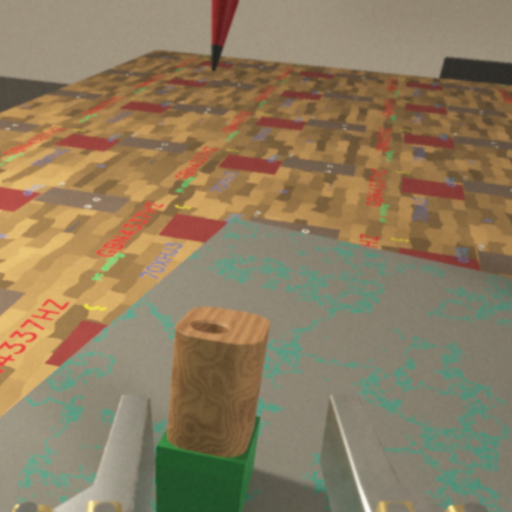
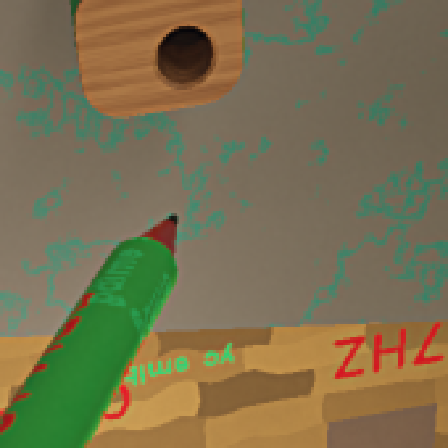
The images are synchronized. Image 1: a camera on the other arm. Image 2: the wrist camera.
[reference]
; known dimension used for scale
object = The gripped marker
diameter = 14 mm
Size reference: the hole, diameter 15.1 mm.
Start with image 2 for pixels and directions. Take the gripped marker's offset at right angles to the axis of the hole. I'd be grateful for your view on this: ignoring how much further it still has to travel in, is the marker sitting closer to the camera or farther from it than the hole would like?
farther

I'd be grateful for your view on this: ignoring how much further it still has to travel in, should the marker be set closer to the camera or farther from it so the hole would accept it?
closer

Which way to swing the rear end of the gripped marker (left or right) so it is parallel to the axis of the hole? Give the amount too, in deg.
Right, 12°

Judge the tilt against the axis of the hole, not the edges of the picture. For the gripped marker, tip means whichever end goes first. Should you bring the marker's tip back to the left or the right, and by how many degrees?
The left, 12°
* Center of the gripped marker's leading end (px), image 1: (213, 70)
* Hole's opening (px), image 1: (210, 326)
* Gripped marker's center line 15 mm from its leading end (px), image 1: (221, 20)
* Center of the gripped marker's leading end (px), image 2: (174, 217)
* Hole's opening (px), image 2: (184, 56)
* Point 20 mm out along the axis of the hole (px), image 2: (184, 77)
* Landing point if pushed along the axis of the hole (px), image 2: (177, 91)
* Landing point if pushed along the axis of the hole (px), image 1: (191, 321)
